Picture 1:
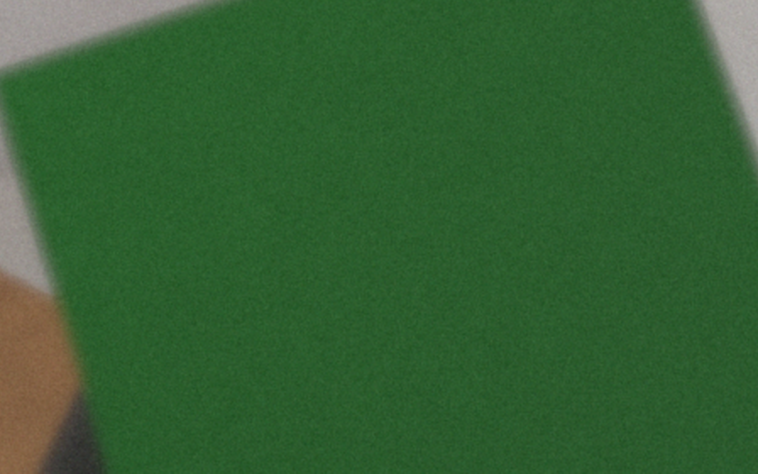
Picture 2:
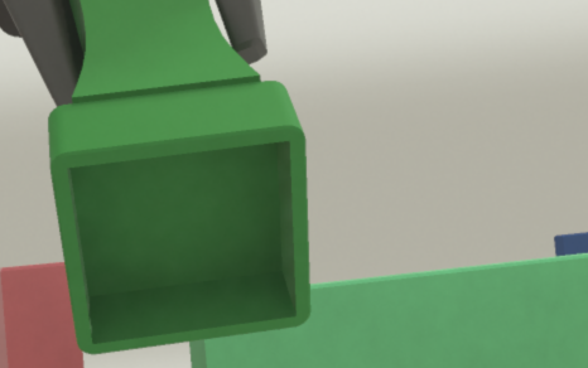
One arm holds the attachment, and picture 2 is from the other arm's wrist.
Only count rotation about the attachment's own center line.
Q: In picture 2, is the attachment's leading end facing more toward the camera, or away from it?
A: Toward
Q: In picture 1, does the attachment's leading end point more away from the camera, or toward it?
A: Away
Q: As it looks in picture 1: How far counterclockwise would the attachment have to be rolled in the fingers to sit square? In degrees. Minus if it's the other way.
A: -18
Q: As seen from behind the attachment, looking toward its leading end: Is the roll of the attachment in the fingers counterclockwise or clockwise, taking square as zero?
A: Counterclockwise
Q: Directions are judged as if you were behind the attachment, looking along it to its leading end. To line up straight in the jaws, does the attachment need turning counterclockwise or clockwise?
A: Clockwise
